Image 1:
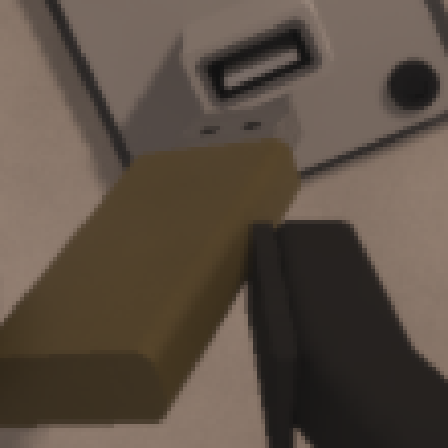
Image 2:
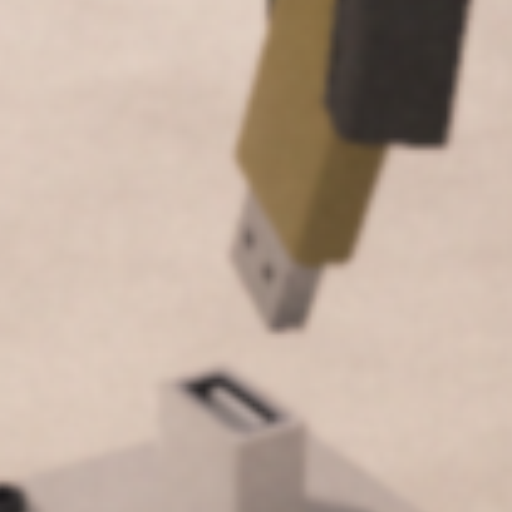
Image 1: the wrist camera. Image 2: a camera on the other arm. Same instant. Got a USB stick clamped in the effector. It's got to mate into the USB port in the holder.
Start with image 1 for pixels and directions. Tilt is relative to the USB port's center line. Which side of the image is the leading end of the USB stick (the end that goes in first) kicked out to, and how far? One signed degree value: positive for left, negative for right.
-19.5°

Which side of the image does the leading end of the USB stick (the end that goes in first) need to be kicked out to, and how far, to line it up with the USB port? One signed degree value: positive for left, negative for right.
19.5°

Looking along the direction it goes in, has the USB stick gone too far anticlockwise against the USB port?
No

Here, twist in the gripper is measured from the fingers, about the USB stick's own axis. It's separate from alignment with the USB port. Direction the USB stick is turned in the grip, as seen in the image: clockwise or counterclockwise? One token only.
counterclockwise

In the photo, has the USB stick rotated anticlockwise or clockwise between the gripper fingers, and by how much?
It has rotated 18.3° anticlockwise between the fingers.

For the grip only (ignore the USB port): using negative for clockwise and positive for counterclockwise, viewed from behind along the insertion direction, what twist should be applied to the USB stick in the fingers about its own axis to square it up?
-18.3°

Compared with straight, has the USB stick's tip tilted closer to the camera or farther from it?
Closer to the camera.

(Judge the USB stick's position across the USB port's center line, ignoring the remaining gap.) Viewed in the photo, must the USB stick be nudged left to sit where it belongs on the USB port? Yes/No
No

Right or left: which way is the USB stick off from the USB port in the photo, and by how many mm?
Left, 1.4 mm

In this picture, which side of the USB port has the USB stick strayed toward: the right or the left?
It has strayed toward the left.

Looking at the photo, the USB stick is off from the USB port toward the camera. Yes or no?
No

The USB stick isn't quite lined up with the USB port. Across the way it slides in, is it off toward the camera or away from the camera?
away

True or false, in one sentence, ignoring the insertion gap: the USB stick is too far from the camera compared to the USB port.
True, it is too far from the camera.
